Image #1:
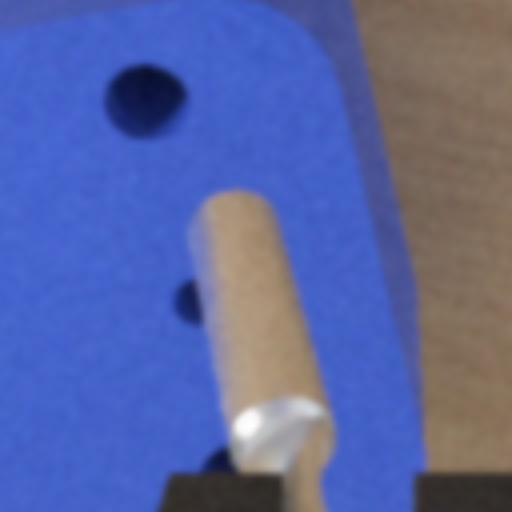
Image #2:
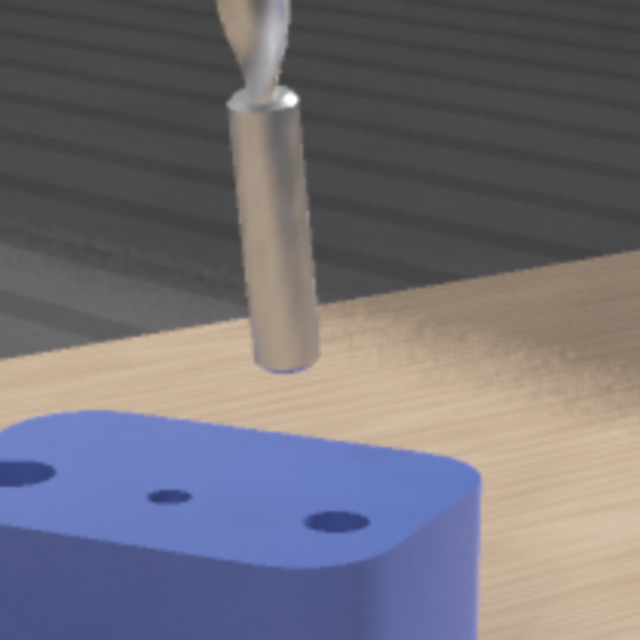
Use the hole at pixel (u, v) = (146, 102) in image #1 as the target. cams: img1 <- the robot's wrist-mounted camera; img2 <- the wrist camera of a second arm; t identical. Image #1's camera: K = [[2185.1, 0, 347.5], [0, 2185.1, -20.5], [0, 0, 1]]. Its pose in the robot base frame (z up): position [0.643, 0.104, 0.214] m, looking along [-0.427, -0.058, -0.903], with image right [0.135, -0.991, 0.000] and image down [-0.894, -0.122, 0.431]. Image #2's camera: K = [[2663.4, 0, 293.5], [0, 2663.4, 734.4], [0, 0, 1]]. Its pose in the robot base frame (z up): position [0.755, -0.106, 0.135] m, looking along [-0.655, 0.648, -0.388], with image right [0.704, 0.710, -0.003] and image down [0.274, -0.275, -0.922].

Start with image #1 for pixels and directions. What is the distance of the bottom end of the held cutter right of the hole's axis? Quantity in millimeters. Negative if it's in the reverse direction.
9

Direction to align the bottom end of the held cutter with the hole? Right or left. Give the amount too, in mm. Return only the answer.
9 mm left

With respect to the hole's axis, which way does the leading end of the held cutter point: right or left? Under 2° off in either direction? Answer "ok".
Left

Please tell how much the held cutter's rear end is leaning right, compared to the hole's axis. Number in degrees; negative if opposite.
9

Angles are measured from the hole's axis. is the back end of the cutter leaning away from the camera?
no

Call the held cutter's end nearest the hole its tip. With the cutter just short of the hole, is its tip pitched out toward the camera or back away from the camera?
Back away from the camera
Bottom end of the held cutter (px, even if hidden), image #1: (233,226)
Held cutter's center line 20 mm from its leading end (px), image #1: (264,360)
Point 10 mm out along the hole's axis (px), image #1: (137,157)
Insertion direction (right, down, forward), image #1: [0.00, -0.43, 0.90]
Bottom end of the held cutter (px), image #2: (288,362)
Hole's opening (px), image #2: (335,521)
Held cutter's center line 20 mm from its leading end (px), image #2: (271,193)
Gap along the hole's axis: 21 mm
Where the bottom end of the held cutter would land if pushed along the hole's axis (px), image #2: (288,541)
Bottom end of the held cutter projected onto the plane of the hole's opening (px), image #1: (243,103)
